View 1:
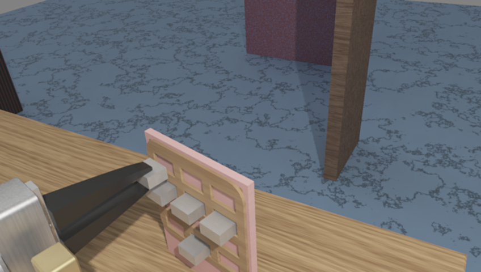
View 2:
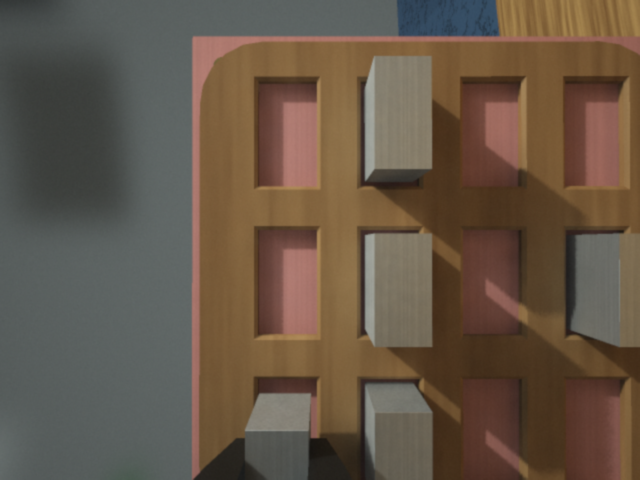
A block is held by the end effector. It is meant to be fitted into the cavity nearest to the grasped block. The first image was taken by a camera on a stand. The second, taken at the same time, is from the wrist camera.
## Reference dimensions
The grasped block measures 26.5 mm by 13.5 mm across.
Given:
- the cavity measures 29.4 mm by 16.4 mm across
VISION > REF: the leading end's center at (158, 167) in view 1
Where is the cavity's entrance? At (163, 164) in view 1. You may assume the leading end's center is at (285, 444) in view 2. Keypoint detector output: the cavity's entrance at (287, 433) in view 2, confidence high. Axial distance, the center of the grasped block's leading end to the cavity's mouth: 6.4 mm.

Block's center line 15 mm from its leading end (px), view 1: (146, 174)
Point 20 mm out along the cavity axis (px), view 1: (147, 174)
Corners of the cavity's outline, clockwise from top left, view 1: (153, 153), (172, 163), (174, 176), (156, 166)
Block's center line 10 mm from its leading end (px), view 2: (281, 463)
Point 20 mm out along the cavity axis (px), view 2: (280, 470)
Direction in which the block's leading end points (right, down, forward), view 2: [0.00, 0.00, 1.00]
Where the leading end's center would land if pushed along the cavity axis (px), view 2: (286, 433)
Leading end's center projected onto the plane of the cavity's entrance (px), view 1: (163, 164)
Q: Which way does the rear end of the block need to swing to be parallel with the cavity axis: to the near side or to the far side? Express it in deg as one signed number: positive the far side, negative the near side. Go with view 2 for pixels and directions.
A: 0
